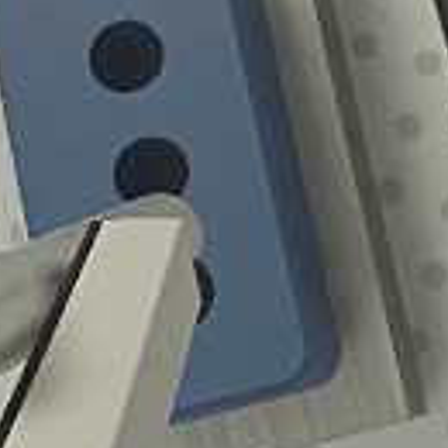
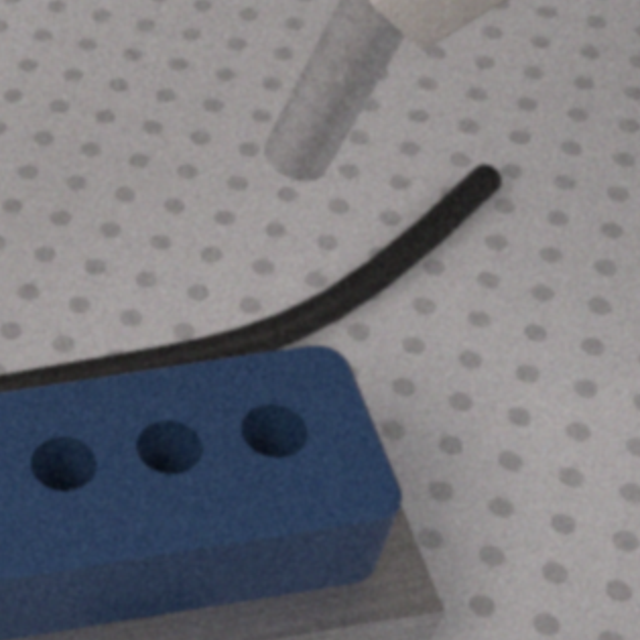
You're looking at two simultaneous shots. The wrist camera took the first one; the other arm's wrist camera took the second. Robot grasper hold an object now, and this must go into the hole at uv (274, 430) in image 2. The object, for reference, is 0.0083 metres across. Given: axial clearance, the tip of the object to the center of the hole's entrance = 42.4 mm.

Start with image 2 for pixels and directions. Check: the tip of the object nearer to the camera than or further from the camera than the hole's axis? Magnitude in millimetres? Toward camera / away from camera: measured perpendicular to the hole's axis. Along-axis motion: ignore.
Further, 10 mm
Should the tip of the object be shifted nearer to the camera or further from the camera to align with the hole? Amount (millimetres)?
Nearer, 10 mm
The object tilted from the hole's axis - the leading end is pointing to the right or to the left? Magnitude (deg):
Left, 13°
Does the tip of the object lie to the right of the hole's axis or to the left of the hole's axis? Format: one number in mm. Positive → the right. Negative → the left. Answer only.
-5
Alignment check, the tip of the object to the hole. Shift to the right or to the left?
Right
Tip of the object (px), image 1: (160, 235)
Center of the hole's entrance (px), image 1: (176, 293)
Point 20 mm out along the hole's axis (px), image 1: (124, 283)
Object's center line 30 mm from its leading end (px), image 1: (49, 288)
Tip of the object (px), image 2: (295, 156)
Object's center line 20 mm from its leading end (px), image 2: (366, 29)
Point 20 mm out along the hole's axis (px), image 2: (297, 340)
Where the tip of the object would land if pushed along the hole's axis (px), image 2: (248, 371)
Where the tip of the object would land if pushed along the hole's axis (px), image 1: (263, 265)
